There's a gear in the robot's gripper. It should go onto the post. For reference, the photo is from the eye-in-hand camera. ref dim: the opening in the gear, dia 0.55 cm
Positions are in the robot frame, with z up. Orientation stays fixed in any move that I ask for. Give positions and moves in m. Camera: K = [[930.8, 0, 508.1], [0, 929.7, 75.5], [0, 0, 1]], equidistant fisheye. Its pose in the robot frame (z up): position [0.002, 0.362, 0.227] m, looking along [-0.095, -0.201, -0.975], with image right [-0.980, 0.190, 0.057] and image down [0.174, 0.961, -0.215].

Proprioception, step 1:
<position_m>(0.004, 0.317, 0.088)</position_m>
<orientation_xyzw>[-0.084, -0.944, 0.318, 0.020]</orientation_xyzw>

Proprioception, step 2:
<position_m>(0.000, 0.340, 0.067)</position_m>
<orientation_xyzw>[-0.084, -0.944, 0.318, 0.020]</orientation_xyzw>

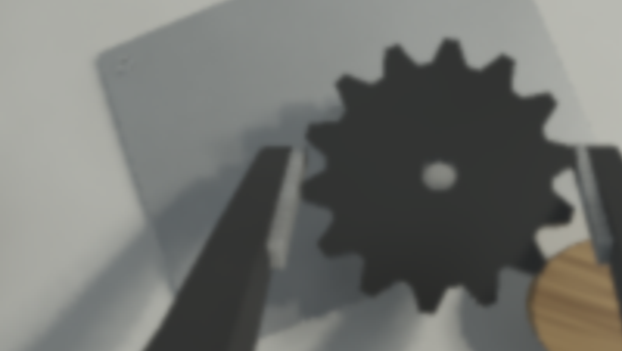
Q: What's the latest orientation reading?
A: [-0.084, -0.944, 0.318, 0.020]

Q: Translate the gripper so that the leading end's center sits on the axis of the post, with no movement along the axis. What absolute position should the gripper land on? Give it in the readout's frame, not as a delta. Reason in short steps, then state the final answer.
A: Now at (0.000, 0.340, 0.067)
Move by (0.016, -0.014, 0.000)
x: 0.000 + 0.016 = 0.016
y: 0.340 - 0.014 = 0.326
z: 0.067 + 0.000 = 0.067
Answer: (0.016, 0.326, 0.067)

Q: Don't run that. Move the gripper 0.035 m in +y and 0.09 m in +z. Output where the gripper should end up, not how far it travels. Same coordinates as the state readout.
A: (0.000, 0.375, 0.157)

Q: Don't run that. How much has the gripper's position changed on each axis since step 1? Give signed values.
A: (-0.004, 0.023, -0.021)
